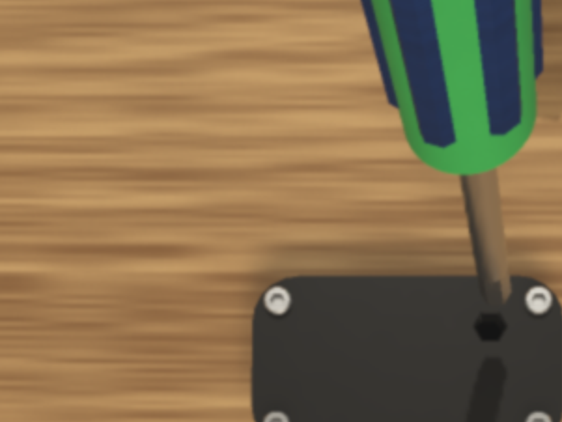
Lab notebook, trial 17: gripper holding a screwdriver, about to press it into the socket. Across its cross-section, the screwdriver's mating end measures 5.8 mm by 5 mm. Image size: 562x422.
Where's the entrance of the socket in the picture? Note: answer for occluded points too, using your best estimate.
(490,326)
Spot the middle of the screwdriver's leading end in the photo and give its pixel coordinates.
(495,293)
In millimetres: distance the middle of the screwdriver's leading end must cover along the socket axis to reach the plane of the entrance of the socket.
17 mm
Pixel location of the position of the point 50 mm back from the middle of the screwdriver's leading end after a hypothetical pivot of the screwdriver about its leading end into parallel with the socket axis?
(520,181)
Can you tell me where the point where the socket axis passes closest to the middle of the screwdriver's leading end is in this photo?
(495,301)
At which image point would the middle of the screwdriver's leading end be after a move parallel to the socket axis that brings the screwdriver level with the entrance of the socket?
(490,318)
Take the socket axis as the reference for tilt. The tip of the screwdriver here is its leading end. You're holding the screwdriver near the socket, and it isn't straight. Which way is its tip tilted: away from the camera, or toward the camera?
toward
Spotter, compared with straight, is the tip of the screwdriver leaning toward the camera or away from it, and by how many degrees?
Toward the camera, 8.4°
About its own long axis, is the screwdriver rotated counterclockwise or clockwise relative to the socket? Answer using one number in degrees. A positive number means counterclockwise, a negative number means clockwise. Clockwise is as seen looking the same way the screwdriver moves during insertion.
0.6
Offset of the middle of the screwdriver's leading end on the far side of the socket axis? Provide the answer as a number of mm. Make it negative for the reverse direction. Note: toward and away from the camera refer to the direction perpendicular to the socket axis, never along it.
1
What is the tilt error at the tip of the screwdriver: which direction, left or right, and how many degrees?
Right, 9.7°
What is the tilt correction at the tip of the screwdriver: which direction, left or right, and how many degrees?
Left, 9.7°
